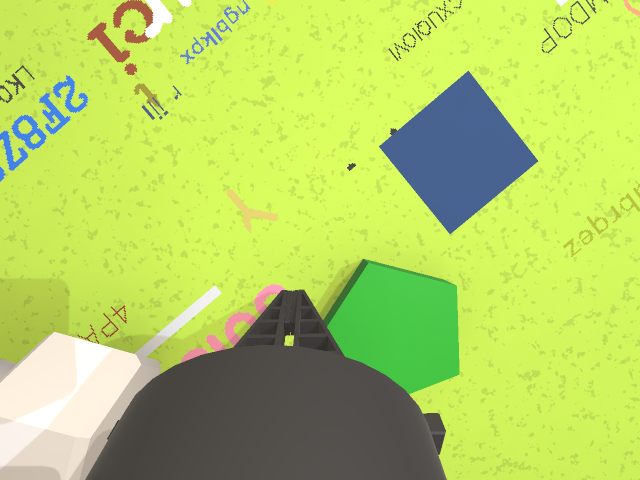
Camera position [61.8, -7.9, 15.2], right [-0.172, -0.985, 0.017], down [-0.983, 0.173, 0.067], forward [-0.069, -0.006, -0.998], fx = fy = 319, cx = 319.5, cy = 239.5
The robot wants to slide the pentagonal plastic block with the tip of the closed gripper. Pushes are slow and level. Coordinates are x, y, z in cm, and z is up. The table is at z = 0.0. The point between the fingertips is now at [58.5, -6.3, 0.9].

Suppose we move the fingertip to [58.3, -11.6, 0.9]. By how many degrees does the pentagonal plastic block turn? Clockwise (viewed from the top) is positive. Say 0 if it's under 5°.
38

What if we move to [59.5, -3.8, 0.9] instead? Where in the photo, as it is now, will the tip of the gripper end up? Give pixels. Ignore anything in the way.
[234, 284]

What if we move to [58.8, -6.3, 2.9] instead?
[288, 301]

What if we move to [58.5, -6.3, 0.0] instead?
[294, 291]

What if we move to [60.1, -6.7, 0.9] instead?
[296, 260]
